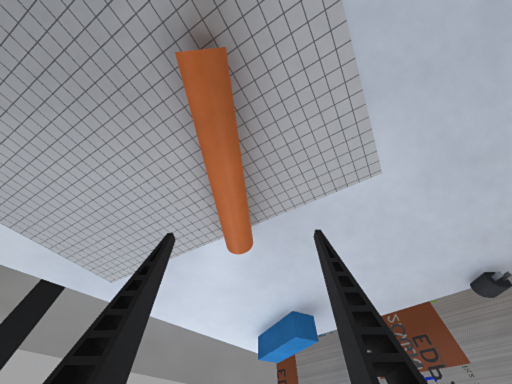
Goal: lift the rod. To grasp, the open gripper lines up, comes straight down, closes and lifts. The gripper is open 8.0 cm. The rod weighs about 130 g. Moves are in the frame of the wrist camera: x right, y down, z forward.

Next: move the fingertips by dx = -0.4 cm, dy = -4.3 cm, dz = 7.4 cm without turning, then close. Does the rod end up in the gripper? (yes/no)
yes
